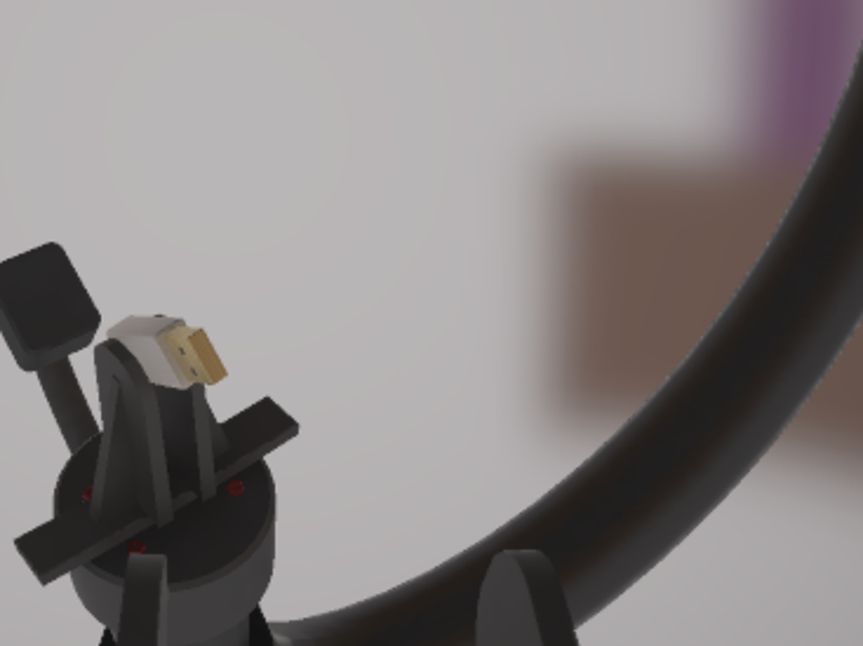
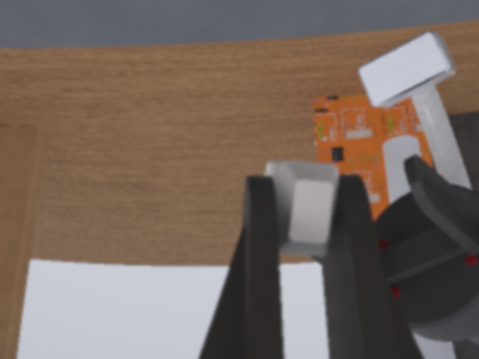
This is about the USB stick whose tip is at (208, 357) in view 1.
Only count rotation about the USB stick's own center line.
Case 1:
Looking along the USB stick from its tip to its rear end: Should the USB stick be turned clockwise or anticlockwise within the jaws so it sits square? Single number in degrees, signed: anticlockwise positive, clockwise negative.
-6
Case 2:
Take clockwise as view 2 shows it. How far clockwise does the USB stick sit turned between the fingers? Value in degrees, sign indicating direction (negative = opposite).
6
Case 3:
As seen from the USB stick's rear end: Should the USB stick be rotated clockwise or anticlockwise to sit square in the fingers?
Anticlockwise
